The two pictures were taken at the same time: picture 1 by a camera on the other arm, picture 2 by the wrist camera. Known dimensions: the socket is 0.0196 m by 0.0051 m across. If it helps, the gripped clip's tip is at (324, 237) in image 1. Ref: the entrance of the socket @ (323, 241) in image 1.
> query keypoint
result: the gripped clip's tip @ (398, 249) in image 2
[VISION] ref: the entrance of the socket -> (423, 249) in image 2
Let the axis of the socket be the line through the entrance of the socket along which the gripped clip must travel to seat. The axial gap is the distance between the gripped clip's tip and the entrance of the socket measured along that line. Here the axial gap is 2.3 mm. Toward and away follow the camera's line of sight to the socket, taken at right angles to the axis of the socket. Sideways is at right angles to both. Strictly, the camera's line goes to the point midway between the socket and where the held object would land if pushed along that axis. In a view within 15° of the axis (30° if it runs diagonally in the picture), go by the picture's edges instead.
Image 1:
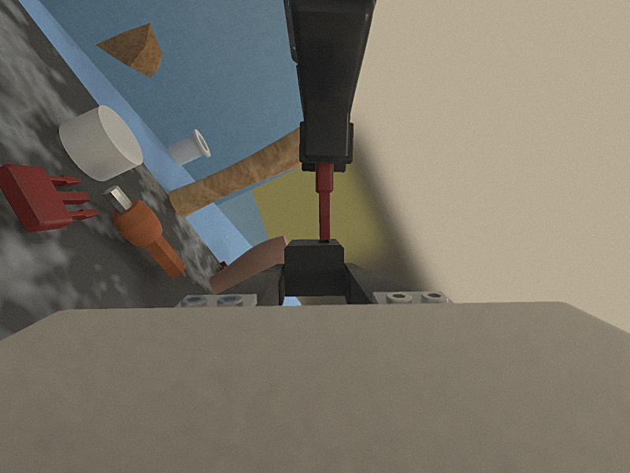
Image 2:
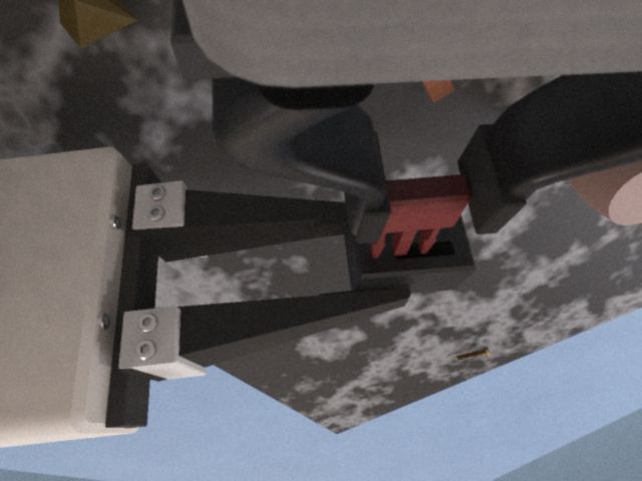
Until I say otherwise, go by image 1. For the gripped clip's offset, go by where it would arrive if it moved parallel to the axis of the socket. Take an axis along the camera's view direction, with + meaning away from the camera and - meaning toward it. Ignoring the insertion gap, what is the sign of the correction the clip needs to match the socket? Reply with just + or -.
+

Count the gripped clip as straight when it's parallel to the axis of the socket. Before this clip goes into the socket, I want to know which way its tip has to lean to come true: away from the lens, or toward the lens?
Toward the lens

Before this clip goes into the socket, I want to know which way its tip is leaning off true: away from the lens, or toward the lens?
Away from the lens

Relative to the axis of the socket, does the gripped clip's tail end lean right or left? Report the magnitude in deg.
0 degrees

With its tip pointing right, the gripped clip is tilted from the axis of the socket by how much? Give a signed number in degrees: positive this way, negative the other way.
0

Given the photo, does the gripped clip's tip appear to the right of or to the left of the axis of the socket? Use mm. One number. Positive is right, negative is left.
+0.3
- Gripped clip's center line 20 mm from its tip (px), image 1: (324, 192)
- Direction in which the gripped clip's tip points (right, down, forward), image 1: [0.01, 0.99, 0.12]
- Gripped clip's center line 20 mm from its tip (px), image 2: (411, 219)
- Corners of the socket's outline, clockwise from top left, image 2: (392, 244), (452, 240), (455, 254), (395, 259)
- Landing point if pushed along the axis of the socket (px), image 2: (397, 252)
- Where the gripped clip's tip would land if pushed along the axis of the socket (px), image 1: (324, 242)

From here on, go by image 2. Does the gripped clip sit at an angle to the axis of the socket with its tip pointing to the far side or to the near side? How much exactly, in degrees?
1 degree to the far side
